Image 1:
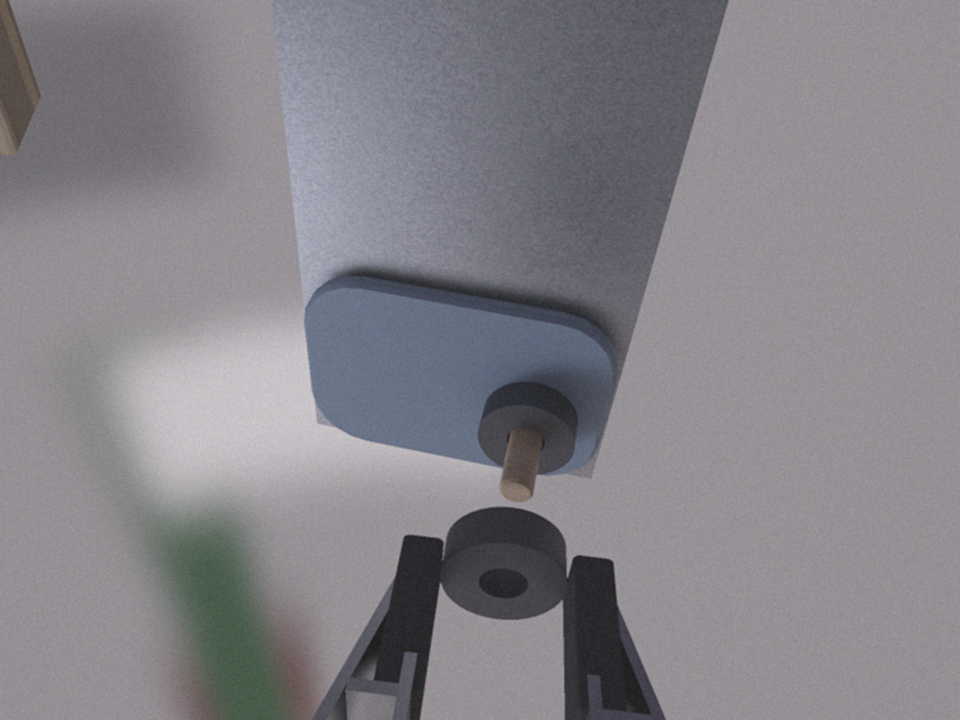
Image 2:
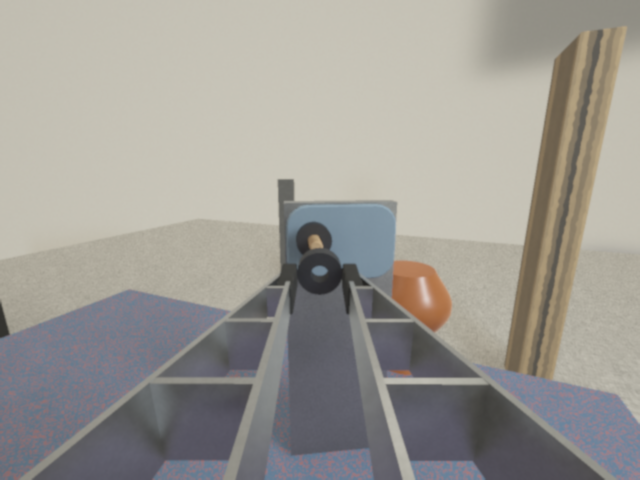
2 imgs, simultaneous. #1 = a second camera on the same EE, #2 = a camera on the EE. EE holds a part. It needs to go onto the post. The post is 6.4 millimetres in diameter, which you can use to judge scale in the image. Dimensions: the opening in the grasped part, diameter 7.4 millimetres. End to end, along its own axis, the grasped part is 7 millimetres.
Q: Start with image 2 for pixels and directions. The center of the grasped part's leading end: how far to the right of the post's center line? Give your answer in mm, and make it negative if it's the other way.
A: -1.7
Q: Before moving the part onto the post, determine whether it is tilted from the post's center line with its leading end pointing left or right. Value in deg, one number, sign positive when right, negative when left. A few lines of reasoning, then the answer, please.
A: Leading end at (319, 267)
10 mm back along its center line: (319, 277)
If it were straight, that would be at (322, 275)
The difference has a component of 2.9 px left
At about 2.45 px/mm, that's 2.9 / 2.45 = 1.2 mm
Its back end leans asin(1.2 / 10) = 7° that way, so its leading end points right
=> 7
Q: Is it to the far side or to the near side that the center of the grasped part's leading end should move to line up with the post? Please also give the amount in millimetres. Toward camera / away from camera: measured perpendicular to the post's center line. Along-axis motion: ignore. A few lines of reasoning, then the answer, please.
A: Image 2: leading end at (319, 267), post at (316, 248)
Image 1: leading end at (505, 545), post at (515, 492)
Let g be the gap along the axis, d the offset away from image 2's camera, and s the offset to the right in image 2
s ≈ -1.7 mm
In image 2 it looks 8.7 mm out along the axis: 0.28 g + 0.96 d + 0.02 s = 8.7
In image 1 it looks 8.4 mm out along the axis: 0.78 g - 0.6 d + 0.2 s = 8.4
Solving: g = 14.9 mm, d = 4.8 mm
=> 4.8 mm to the near side
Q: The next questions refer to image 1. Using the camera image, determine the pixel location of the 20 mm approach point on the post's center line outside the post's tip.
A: (496, 591)
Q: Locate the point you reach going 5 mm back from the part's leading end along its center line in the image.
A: (504, 572)
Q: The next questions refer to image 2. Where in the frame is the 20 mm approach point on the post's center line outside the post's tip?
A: (321, 260)
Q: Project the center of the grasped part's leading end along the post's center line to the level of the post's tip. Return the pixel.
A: (316, 258)
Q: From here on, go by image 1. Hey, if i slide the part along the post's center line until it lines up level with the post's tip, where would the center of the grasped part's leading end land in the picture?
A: (519, 474)
